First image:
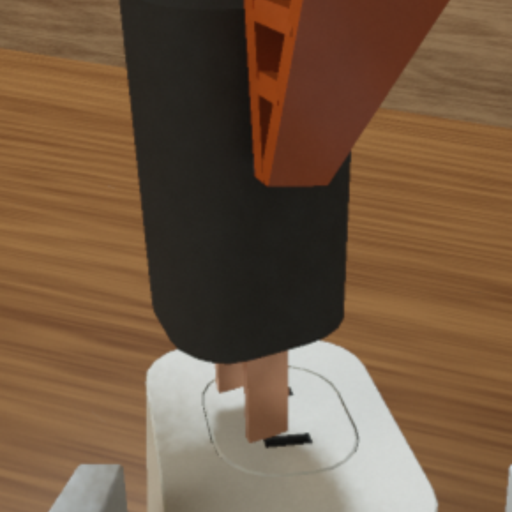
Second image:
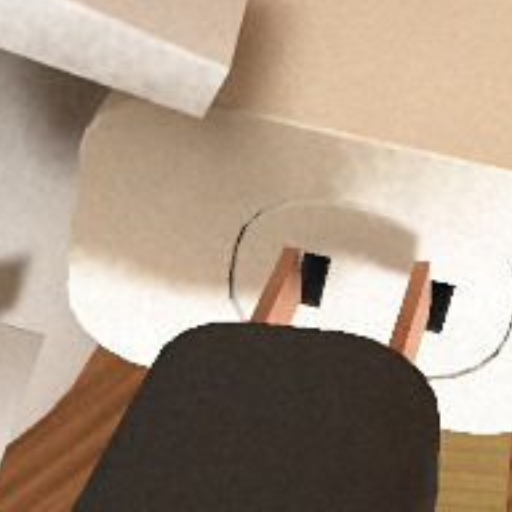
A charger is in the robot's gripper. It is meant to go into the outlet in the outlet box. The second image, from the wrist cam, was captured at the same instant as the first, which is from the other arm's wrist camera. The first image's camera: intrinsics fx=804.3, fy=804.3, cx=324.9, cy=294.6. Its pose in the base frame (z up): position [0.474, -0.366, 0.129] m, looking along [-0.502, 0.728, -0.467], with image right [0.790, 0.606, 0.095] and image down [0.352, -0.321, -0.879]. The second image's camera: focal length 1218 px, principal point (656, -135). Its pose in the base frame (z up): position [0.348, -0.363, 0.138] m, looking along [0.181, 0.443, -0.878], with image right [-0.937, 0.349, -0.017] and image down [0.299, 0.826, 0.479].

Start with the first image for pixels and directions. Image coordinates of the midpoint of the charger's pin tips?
(251, 411)
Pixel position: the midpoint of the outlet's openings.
(278, 415)
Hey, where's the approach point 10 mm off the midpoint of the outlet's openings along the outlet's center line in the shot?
(283, 363)
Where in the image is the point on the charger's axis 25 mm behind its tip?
(246, 273)
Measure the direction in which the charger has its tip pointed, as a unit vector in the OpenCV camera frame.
[-0.02, 0.84, 0.53]
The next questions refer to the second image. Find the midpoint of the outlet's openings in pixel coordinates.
(374, 293)
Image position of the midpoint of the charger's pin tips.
(358, 277)
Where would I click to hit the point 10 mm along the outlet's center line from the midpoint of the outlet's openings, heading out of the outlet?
(350, 377)
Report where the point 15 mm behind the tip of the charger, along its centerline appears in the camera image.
(312, 399)
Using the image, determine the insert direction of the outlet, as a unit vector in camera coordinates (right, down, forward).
[0.02, -0.48, 0.88]
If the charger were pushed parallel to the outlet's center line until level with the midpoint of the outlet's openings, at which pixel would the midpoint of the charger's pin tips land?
(365, 255)
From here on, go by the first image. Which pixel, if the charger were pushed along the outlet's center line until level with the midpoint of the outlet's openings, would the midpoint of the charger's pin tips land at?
(250, 425)
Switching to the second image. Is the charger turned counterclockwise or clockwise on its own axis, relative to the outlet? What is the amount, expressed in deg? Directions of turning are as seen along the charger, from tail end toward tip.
11° counterclockwise
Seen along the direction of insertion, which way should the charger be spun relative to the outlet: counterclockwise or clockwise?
It should be spun clockwise.
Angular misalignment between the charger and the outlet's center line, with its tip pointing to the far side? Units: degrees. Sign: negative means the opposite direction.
5
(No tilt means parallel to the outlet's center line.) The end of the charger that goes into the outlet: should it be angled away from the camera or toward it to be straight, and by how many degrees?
Toward the camera, 5°
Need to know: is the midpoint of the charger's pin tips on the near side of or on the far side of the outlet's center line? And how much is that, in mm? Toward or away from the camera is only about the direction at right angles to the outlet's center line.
5.0 mm to the near side
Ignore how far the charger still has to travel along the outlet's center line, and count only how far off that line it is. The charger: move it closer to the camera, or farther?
Farther
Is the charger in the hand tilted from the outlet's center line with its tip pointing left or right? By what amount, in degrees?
3° right
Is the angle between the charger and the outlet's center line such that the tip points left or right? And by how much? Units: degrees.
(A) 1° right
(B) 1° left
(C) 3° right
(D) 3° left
C
